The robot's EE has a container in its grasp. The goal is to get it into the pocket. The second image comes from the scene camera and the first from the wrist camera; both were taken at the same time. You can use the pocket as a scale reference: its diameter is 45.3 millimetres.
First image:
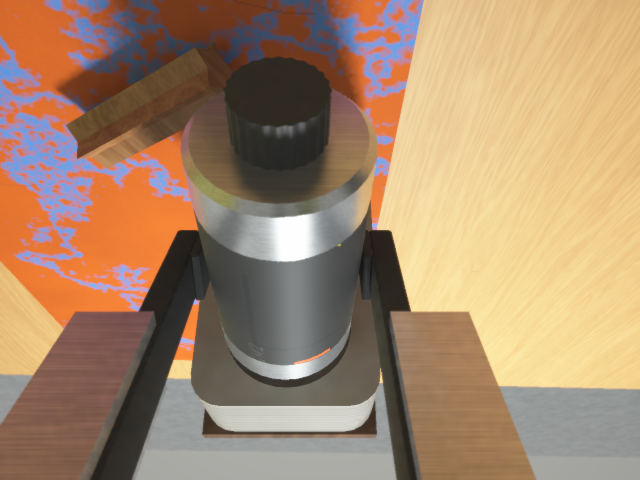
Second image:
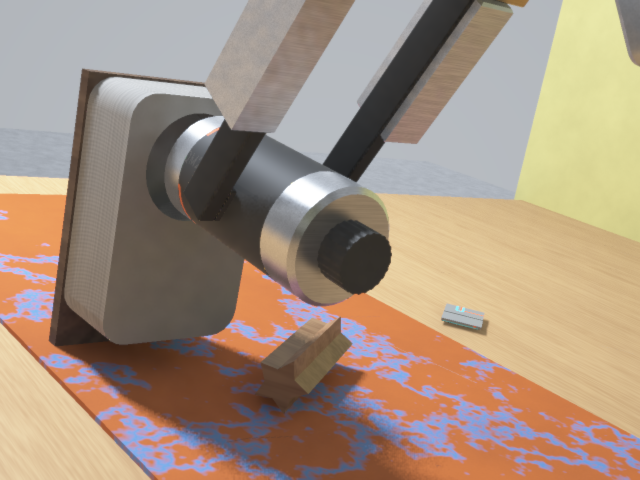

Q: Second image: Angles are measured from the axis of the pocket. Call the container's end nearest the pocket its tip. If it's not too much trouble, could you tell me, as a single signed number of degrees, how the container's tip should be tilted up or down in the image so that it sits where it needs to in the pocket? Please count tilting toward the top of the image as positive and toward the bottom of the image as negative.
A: -5°

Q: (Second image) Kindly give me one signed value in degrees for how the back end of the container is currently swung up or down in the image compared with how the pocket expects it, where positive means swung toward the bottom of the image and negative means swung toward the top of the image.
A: +5°

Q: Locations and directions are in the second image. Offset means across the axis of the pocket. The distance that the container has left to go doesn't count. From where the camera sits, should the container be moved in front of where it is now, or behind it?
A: behind

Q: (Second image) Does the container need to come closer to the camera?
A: No.
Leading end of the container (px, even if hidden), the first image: (287,321)
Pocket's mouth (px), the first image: (288,325)
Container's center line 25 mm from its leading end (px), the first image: (285,283)
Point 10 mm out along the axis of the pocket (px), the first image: (287,314)
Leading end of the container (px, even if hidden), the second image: (210,167)
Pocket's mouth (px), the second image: (195,168)
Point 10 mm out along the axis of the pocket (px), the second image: (208,174)
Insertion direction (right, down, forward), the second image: [-0.63, -0.30, 0.71]
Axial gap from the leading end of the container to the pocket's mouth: 11 mm
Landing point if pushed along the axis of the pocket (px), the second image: (196,160)
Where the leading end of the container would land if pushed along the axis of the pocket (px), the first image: (288,333)
